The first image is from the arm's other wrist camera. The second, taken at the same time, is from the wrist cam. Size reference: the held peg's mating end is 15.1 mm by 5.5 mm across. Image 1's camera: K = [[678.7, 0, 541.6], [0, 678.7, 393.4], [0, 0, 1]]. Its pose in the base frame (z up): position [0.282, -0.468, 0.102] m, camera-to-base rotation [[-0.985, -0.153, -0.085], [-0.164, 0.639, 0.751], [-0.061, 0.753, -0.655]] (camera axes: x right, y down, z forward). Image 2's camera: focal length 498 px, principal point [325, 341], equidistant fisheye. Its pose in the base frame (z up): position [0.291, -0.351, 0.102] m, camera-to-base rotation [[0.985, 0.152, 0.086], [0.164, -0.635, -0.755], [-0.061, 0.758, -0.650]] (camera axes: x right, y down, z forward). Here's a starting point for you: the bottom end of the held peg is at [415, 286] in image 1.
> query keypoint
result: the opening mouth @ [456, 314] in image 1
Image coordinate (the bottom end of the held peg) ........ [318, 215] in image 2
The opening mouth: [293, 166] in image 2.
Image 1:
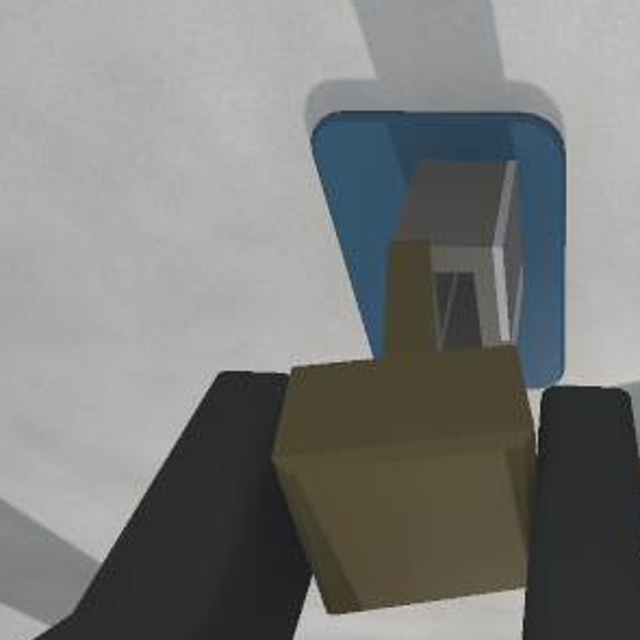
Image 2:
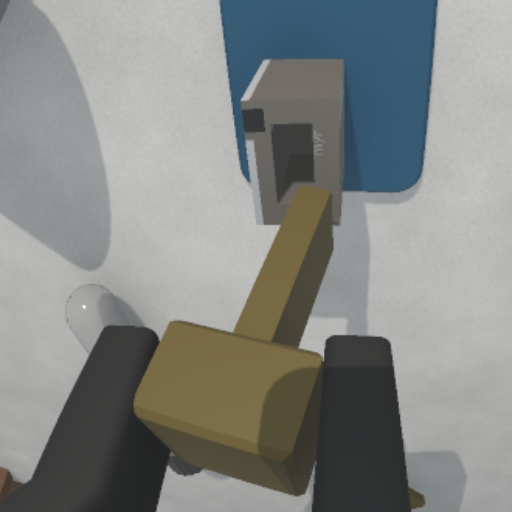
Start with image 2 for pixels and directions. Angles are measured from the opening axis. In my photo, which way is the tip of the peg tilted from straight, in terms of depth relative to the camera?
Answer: Toward the camera

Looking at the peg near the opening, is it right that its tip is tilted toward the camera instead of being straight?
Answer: Yes

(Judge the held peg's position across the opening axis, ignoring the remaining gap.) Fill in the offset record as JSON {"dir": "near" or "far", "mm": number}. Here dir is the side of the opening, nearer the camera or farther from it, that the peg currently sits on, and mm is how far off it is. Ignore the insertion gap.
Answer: {"dir": "far", "mm": 7}

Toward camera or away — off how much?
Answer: 7 mm away from the camera.

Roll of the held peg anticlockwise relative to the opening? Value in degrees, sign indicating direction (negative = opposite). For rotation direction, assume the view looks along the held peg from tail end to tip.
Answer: -1

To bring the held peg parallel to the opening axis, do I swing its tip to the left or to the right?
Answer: left

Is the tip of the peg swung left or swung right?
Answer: It's swung right.
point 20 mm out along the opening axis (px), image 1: [434, 415]
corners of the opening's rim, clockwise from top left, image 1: [425, 271], [473, 272], [483, 353], [440, 351]
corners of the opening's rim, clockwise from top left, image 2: [270, 124], [312, 123], [315, 205], [277, 205]
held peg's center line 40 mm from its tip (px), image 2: [237, 422]
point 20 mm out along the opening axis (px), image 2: [278, 234]
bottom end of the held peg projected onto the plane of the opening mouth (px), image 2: [320, 205]
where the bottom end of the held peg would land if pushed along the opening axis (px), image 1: [419, 271]
